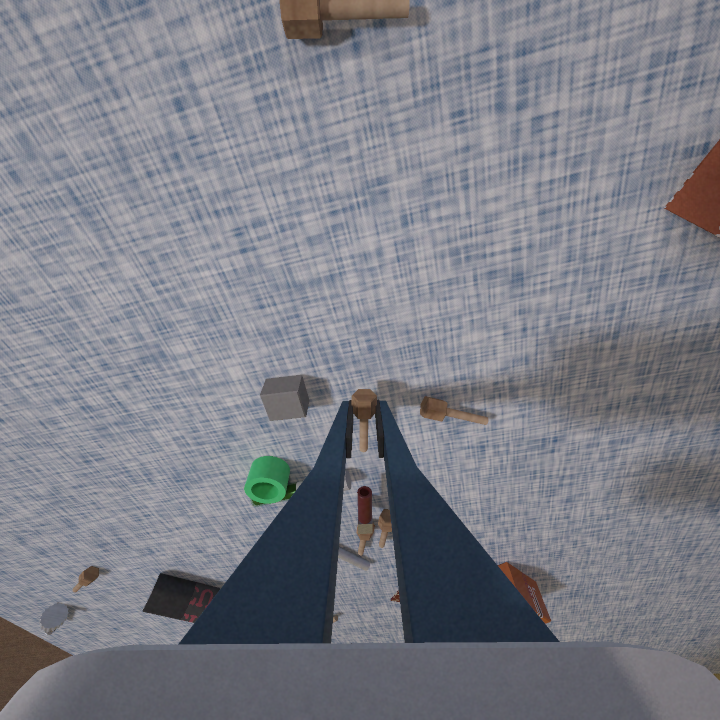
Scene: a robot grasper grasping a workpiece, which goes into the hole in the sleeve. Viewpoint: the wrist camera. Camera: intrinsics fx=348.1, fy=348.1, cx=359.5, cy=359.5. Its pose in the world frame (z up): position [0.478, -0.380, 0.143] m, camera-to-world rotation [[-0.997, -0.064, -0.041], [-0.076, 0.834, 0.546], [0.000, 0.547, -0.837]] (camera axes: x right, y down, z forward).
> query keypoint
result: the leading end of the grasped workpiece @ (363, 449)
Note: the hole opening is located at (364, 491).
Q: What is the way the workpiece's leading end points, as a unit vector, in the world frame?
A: [-0.07, 1.00, 0.02]
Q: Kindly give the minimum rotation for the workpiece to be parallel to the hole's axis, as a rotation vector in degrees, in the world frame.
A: [-1, 0, 1]
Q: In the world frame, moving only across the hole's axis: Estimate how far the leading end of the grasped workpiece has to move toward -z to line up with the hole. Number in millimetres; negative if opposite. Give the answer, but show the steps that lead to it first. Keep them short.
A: Move to the right ≈ 0.1 mm, along [-1.00, -0.09, 0.00]
Move away from the viewer ≈ -0.5 mm, along [0.00, 0.00, -1.00]
z: 0.1 × 0.0 + -0.5 × -1.0 = 0.5 mm
So: -0.5
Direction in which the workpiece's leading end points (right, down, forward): [0.00, 0.85, 0.53]
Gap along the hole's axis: 34.8 mm
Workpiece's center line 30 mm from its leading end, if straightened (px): (362, 405)
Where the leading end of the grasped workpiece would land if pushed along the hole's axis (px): (364, 491)
